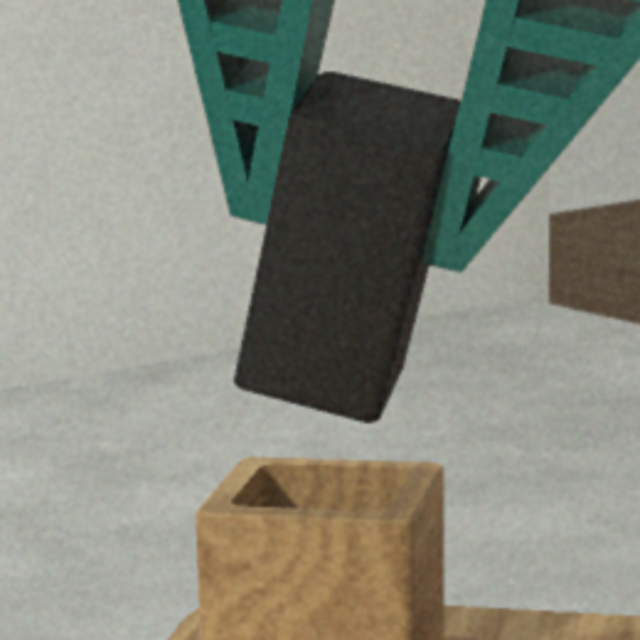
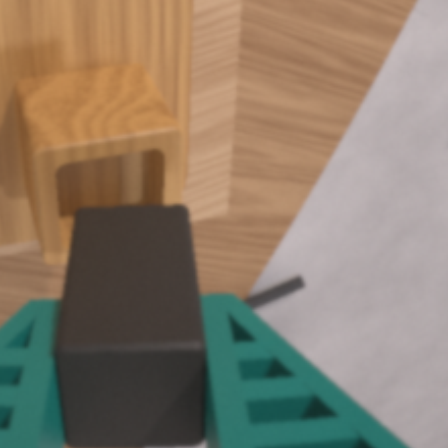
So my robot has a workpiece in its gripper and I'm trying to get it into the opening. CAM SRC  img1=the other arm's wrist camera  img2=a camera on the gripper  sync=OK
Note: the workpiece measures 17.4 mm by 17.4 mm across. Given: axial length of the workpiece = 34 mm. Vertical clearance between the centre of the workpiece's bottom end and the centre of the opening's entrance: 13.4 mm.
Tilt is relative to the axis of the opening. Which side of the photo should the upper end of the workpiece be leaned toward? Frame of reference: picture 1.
The left.
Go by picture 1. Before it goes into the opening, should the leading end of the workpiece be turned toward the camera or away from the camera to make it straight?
toward
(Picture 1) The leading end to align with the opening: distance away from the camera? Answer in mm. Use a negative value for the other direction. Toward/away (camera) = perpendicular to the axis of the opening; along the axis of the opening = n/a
-0.2
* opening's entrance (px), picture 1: [321, 486]
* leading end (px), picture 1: [318, 377]
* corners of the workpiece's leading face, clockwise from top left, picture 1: [267, 332], [399, 367], [372, 425], [235, 388]
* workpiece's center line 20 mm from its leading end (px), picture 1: [354, 224]
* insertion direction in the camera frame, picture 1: [0.08, 0.96, 0.27]
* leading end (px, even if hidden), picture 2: [133, 252]
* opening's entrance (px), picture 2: [112, 200]
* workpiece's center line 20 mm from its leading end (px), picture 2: [133, 331]
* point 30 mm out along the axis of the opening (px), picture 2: [164, 328]
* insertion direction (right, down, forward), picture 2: [-0.25, -0.47, 0.84]
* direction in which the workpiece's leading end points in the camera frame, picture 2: [0.02, -0.32, 0.95]
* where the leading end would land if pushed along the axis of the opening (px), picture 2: [112, 201]
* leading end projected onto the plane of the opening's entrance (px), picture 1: [320, 486]
